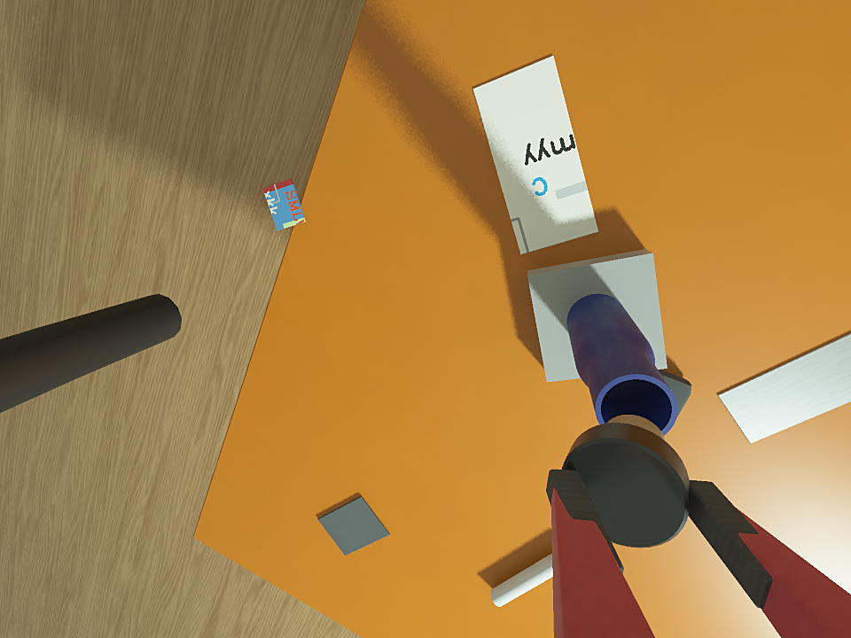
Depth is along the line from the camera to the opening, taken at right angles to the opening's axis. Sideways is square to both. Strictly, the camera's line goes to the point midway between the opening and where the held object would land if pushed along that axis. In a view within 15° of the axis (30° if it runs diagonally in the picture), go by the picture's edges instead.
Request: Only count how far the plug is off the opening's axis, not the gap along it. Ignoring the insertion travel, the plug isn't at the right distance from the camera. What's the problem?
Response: It's too far from the camera.

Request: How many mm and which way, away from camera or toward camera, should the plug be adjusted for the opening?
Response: 2.1 mm toward the camera.

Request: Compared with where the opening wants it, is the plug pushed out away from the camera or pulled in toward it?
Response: Pushed out

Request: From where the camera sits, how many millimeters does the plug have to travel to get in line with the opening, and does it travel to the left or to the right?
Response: 5.2 mm, to the right

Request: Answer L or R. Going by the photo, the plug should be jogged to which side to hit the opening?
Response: R

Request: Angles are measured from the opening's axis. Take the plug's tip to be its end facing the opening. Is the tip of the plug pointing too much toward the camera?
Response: No

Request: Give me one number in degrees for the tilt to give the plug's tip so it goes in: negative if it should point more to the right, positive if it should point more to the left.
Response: +14°

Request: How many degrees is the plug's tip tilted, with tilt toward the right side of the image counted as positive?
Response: 14°

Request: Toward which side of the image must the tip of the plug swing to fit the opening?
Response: Left
